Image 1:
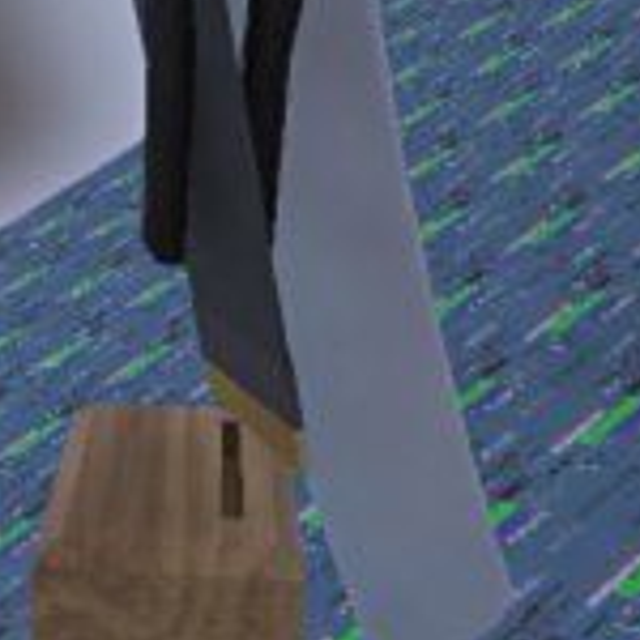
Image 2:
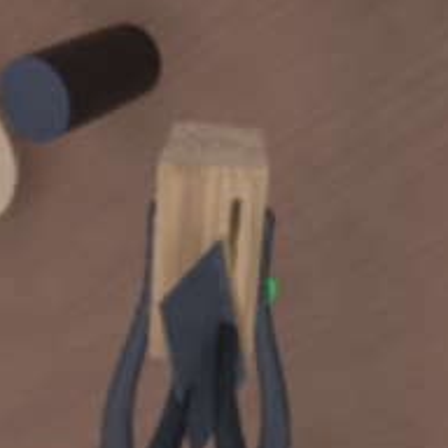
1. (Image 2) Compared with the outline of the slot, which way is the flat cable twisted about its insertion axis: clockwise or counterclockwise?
It's twisted counterclockwise.
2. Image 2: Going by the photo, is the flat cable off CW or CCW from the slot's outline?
It's off 15.0° CCW.
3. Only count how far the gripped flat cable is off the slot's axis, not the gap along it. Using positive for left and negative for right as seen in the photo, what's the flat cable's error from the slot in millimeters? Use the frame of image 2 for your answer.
-1.5 mm
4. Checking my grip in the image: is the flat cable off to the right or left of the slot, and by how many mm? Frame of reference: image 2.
Right, 1.5 mm
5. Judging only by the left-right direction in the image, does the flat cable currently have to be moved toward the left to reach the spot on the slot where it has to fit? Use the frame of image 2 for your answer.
Yes
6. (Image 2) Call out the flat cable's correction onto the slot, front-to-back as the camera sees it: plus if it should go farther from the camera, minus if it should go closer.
-5.2 mm
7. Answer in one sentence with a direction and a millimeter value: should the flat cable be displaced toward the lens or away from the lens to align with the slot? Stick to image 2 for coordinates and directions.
It should be displaced 5.2 mm toward the lens.
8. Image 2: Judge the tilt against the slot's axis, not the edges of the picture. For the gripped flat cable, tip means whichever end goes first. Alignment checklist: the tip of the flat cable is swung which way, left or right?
right
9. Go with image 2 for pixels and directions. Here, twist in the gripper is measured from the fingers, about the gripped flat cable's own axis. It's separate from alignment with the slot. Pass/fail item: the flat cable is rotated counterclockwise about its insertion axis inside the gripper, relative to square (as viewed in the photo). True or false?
True
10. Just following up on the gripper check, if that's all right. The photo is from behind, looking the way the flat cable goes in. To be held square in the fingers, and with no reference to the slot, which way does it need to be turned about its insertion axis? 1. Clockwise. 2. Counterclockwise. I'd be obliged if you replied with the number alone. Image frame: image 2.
1
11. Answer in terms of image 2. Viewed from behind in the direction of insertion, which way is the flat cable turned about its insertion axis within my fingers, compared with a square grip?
Anticlockwise
